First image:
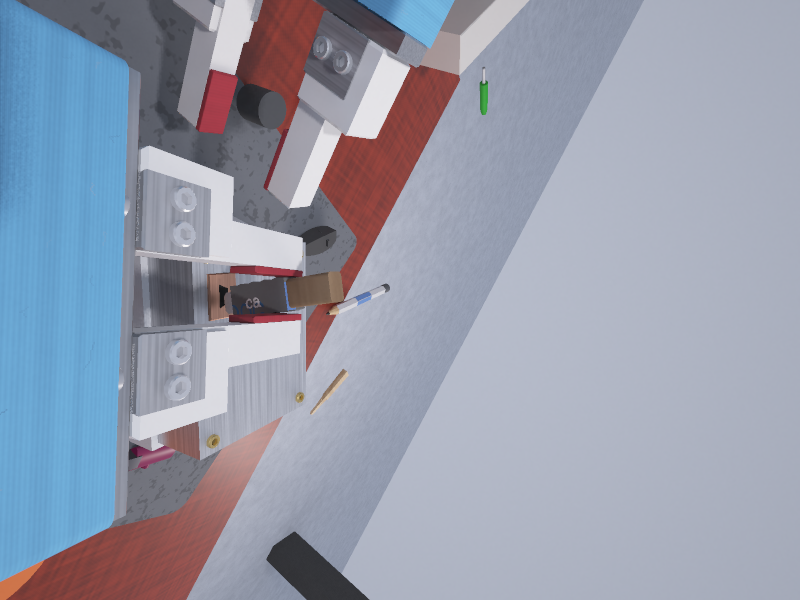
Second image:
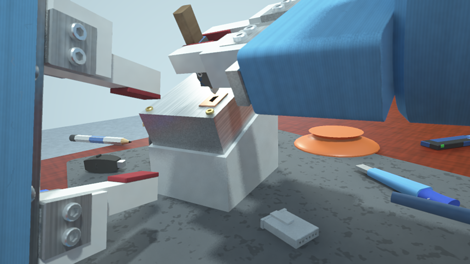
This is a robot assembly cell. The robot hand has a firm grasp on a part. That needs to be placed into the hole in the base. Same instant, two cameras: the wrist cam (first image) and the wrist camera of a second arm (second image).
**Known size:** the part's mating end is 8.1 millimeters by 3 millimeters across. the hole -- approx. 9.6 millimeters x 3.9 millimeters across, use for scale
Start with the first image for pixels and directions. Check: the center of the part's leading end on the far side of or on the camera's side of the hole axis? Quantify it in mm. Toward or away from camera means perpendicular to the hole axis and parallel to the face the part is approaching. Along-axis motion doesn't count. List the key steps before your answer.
The first image: leading end at x=226, y=303, hole at x=223, y=296
The second image: leading end at x=215, y=92, hole at x=213, y=98
Let g be the gap along the axis, d the offset away from the first image's camera, and s the offset downward in the first image
s ≈ 2.7 mm
In the first image it looks 1.6 mm out along the axis: 0.63 g + 0.77 d - 0.01 s = 1.6
In the second image it looks 3.7 mm out along the axis: 0.92 g + 0.31 d + 0.25 s = 3.7
Solving: g = 3.6 mm, d = -0.8 mm
Final answer: Camera's side, 0.8 mm

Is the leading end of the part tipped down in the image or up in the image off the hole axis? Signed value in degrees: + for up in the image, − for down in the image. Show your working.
Leading end at x=226, y=303
50 mm back along its center line: x=326, y=288
If it were straight, that would be at x=331, y=318
The difference has a component of 29.6 px up in the image
At about 3.05 px/mm, that's 29.6 / 3.05 = 9.7 mm
Its tail end leans asin(9.7 / 50) = 11° that way, so its leading end points down in the image
Final answer: -11

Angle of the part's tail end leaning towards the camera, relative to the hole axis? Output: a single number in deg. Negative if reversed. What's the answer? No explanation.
4
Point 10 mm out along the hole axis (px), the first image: x=241, y=298
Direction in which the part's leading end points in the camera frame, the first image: [-0.87, 0.12, 0.48]
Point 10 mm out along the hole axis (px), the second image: x=209, y=84
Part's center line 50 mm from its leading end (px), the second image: x=184, y=16
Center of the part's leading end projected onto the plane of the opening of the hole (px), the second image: x=217, y=97
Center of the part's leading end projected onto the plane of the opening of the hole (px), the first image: x=220, y=302

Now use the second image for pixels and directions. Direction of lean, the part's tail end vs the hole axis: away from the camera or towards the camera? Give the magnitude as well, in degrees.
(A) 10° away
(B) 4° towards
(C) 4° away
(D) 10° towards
D
